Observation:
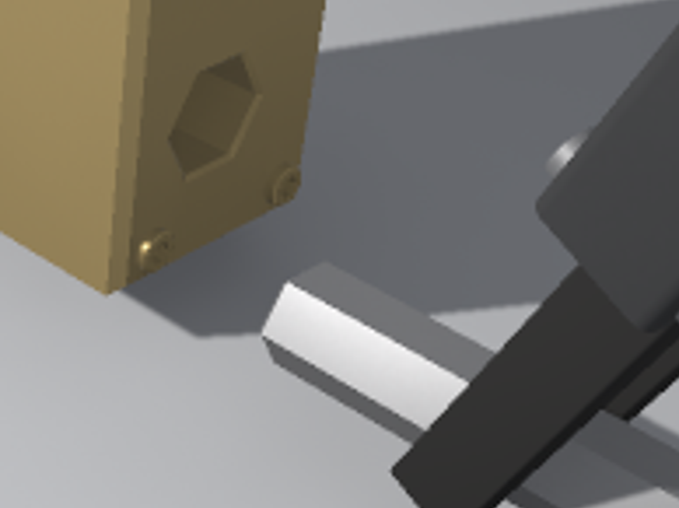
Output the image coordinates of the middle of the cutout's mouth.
(216, 117)

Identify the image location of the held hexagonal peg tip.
(294, 309)

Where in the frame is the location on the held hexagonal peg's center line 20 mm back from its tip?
(432, 387)

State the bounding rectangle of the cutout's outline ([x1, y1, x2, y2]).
[173, 58, 257, 174]

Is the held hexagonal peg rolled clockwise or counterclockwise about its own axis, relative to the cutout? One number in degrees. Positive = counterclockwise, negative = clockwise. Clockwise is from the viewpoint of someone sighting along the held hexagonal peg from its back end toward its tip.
0.0

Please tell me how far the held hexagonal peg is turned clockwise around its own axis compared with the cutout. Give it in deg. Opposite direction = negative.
0.0

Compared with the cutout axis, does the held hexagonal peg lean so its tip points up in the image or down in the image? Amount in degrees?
0.0°

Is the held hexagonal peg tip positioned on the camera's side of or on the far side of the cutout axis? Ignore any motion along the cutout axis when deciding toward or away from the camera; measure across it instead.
far side

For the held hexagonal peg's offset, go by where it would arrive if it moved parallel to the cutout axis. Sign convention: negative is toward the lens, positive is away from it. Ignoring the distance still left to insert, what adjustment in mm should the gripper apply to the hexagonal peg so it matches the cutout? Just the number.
-5.1

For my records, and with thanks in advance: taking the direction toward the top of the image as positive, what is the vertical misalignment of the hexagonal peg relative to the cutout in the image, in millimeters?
-15.2 mm
